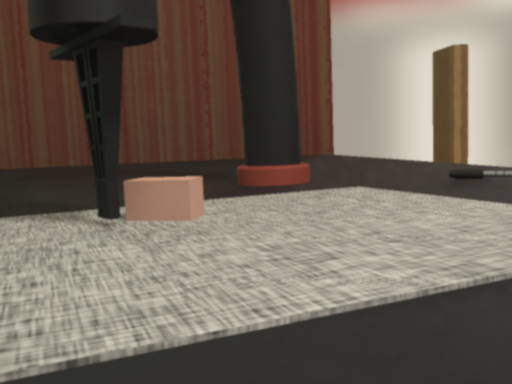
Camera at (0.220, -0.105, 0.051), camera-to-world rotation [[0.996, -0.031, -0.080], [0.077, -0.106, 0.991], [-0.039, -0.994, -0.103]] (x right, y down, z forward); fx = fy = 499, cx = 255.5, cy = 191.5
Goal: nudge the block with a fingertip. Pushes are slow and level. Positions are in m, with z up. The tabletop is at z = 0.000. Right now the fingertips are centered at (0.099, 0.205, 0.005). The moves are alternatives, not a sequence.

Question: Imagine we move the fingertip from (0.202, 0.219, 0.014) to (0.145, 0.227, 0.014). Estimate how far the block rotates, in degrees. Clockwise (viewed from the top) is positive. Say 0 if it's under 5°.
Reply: 0

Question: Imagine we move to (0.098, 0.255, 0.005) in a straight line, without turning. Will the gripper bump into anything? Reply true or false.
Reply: true

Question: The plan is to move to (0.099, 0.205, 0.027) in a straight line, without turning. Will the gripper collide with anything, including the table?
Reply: No.

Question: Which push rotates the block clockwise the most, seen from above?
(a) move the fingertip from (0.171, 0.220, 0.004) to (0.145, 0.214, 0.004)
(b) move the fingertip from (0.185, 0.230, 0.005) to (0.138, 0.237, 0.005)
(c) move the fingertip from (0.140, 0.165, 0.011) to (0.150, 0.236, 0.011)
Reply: (a)

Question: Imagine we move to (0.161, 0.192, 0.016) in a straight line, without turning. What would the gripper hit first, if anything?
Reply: Nothing

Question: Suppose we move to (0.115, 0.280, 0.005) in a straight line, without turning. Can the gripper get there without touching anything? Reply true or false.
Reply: false
